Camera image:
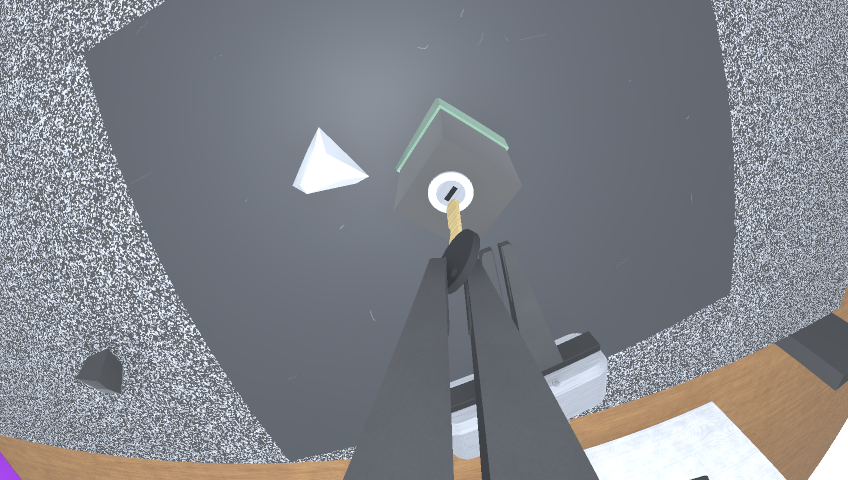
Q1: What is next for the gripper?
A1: It's lined up and straight, so push it straight in.

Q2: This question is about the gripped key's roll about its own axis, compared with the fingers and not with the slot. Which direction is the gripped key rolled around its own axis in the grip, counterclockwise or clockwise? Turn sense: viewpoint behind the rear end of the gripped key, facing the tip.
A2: clockwise
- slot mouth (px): (450, 193)
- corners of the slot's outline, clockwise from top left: (453, 185), (458, 188), (448, 201), (443, 199)
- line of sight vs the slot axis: 27.4°
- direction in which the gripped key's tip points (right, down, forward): [0.00, -0.56, 0.83]
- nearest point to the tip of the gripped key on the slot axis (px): (451, 203)
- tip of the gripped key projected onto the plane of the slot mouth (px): (450, 193)
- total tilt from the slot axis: 0.0°
